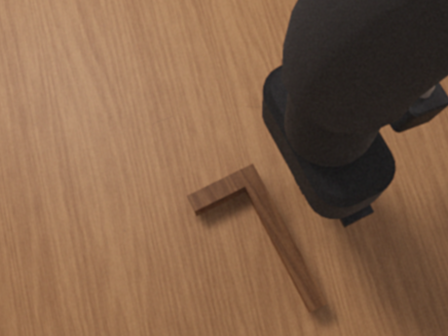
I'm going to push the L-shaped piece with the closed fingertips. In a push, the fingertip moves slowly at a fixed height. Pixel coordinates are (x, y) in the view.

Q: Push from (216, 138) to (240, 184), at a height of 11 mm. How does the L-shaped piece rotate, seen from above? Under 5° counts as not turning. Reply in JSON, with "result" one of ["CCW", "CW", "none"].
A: {"result": "none"}
